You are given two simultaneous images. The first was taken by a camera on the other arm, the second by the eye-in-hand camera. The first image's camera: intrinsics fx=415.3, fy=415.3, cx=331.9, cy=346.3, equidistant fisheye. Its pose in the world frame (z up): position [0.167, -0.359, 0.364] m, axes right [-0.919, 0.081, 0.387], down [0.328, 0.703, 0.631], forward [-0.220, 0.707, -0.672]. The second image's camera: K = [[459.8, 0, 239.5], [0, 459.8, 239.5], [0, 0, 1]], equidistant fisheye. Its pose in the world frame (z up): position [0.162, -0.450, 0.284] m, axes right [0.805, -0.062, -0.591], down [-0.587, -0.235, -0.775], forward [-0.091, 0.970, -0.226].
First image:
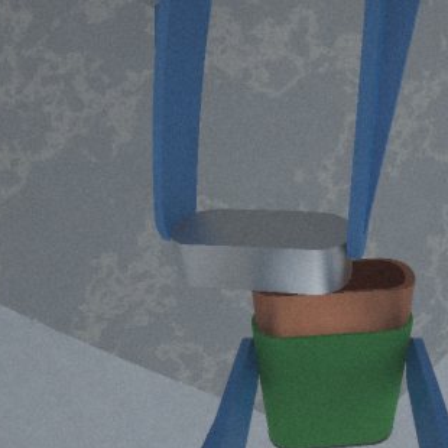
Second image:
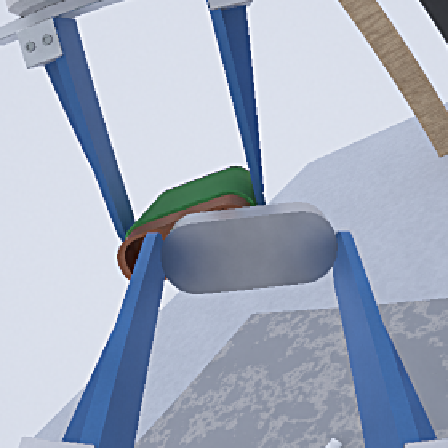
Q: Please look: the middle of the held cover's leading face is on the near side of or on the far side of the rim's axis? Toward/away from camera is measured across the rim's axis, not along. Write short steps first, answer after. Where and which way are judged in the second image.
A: The second image: leading end at (249, 240), rim at (184, 246)
The first image: leading end at (262, 269), rim at (333, 275)
Let g be the gap along the axis, d the offset away from the second image's camera, and s the offset to the right in the second image
s ≈ 23.8 mm
In the second image it looks -11.9 mm out along the axis: 0.34 g + 0.92 d - 0.18 s = -11.9
In the first image it looks 2.0 mm out along the axis: 0.84 g + 0.49 d + 0.24 s = 2.0
Solving: g = 0.5 mm, d = -8.5 mm
=> Near side

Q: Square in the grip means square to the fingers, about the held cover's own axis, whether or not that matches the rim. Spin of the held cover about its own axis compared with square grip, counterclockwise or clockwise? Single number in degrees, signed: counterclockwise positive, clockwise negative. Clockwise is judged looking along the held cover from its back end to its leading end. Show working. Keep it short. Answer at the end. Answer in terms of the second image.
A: Across its leading end, its midline runs from (169, 249) to (329, 231)
Square in the fingers, that would run from (168, 240) to (329, 240)
So it's rolled about 6° counterclockwise
=> 6

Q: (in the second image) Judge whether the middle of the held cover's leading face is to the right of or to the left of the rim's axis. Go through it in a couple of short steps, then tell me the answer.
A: Leading end at (249, 240), rim at (184, 246)
Gap along the axis ≈ 0.5 mm
Pushed straight on, it lands at (249, 240)
Its miss has a component of 61.8 px right
Scale that way ≈ 2.6 px/mm
Offset = 61.8 / 2.6 = 23.8 mm
=> Right

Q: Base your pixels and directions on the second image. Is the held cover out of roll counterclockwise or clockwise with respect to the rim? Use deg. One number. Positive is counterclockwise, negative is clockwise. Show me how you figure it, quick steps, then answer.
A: Across its leading end, its midline runs from (169, 249) to (329, 231)
Matched to the rim, that would run from (174, 265) to (326, 214)
So it's rolled about 13° clockwise
=> -13

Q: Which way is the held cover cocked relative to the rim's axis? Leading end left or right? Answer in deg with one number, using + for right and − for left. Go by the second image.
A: 1
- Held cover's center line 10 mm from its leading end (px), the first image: (260, 244)
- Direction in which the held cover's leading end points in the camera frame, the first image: [-0.02, 0.72, 0.69]
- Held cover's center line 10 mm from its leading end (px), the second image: (248, 248)
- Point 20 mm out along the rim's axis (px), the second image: (176, 264)
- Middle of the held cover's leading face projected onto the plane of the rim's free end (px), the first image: (262, 270)
